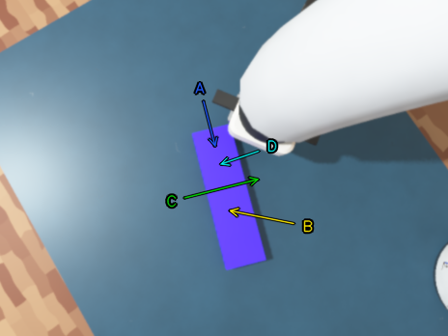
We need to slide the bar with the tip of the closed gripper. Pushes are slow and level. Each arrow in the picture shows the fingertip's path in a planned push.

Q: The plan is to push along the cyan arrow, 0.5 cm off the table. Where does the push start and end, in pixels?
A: From (258, 151) to (221, 164)

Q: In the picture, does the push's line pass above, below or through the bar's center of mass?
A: Above it

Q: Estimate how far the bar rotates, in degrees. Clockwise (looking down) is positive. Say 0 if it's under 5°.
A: -26
